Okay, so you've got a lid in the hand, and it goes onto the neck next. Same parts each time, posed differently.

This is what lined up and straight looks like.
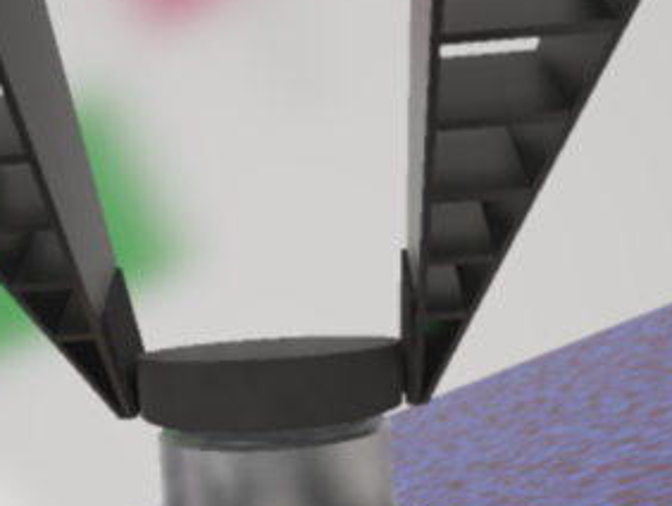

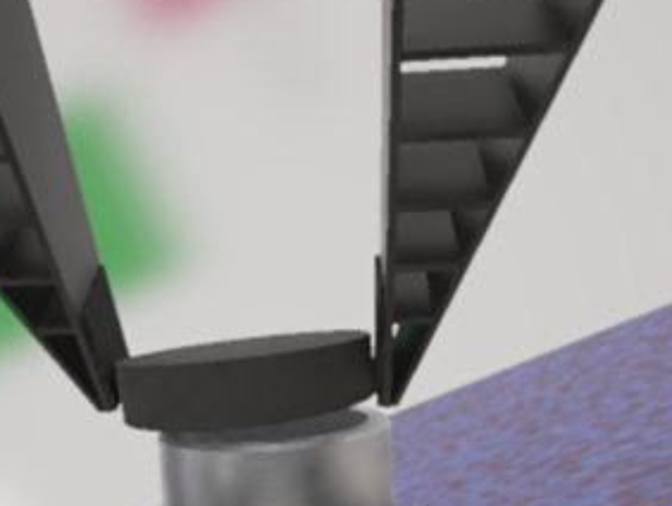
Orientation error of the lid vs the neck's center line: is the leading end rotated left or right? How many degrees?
Right, 3°
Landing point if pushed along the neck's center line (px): (251, 418)
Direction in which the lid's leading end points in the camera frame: [0.12, 0.99, 0.08]
